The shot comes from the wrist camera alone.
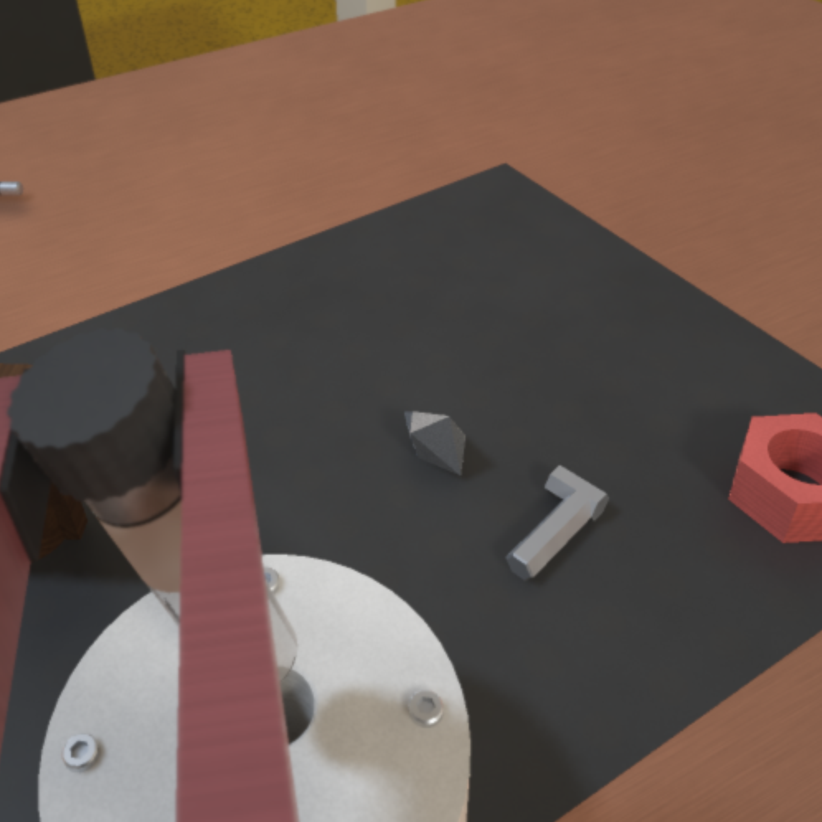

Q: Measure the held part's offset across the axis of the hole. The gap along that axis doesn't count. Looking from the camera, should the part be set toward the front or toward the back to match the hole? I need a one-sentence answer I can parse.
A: It should be set toward the back.
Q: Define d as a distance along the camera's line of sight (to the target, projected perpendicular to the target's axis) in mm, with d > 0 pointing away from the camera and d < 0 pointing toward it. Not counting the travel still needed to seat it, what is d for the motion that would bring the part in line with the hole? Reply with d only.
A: 3.8
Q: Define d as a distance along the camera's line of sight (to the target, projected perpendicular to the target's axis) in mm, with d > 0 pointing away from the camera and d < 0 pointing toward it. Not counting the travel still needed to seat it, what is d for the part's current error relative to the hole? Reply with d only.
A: -3.8
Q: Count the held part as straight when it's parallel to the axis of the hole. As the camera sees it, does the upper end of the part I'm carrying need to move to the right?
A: Yes
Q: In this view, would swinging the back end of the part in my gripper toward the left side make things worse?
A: Yes
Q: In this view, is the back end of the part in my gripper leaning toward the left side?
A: Yes
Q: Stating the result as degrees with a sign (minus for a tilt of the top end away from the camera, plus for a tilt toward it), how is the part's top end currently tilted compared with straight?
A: +2°
